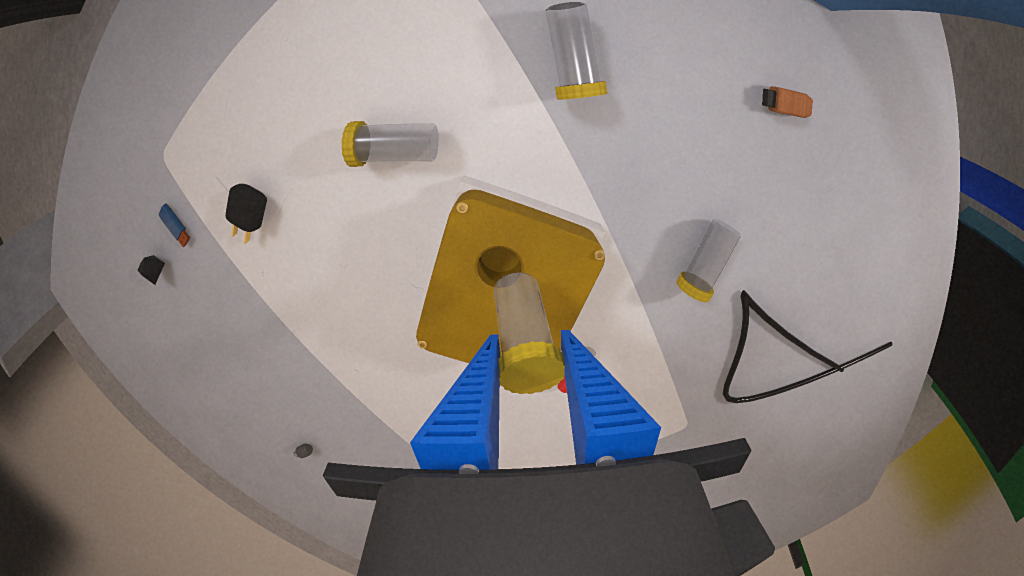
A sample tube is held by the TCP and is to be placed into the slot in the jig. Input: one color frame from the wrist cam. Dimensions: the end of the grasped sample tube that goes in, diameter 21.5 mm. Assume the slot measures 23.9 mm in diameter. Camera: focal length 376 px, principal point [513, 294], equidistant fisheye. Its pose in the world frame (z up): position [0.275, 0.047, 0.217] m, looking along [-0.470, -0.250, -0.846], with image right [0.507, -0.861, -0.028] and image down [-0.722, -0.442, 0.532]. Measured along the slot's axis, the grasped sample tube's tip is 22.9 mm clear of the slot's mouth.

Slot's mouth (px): [499, 268]
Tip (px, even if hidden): [515, 288]
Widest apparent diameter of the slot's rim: 45 px
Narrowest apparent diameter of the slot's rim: 41 px
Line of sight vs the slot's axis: 24°
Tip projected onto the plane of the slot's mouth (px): [515, 268]

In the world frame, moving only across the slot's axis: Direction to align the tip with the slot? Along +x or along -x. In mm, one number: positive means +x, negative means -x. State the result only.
-4.6

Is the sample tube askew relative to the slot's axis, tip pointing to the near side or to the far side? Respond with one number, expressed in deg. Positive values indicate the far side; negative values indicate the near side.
-16

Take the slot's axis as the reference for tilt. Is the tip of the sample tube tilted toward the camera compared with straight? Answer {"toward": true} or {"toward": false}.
{"toward": true}

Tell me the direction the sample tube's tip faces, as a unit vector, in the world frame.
[0.10, 0.24, -0.97]

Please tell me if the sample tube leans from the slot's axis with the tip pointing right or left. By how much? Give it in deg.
Left, 8°

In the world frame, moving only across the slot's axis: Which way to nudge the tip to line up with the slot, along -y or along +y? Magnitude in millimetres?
+y, 7.5 mm

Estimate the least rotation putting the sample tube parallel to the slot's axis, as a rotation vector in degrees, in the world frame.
[-15, 10, 1]

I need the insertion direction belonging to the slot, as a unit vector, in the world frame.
[-0.07, -0.01, -1.00]
